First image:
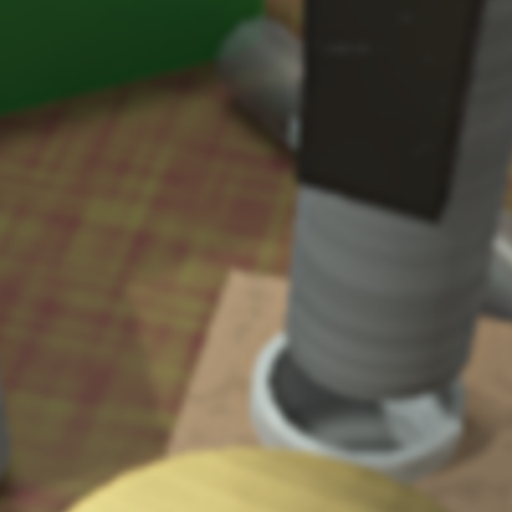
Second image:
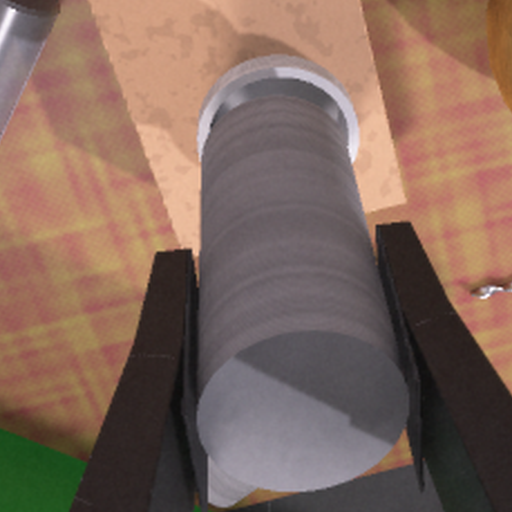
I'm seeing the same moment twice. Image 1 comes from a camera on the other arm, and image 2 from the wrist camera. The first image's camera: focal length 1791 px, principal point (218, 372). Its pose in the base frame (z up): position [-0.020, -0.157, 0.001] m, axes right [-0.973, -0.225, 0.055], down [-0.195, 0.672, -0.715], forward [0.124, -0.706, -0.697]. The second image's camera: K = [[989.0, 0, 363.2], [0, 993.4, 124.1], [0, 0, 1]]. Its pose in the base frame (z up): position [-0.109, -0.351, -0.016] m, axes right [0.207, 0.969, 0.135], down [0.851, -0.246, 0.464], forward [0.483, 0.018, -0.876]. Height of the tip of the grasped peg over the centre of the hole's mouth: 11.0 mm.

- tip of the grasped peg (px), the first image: (378, 334)
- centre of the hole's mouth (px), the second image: (279, 141)
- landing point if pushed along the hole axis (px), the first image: (370, 383)
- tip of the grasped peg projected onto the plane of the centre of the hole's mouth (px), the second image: (272, 136)
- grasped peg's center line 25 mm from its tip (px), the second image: (283, 230)
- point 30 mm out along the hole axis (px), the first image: (381, 244)
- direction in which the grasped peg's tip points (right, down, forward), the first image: [-0.05, 0.71, 0.70]
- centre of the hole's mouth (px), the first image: (359, 386)
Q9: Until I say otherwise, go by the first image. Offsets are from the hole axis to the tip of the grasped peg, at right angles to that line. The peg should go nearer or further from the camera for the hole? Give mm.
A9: Nearer, 1 mm.
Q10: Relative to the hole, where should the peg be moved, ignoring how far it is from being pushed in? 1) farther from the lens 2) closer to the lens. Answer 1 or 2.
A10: 2
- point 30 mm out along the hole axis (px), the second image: (288, 218)
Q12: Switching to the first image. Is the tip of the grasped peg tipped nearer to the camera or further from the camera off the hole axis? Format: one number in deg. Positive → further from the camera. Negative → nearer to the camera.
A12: 0
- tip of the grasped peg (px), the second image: (275, 161)
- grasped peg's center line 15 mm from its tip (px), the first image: (389, 262)
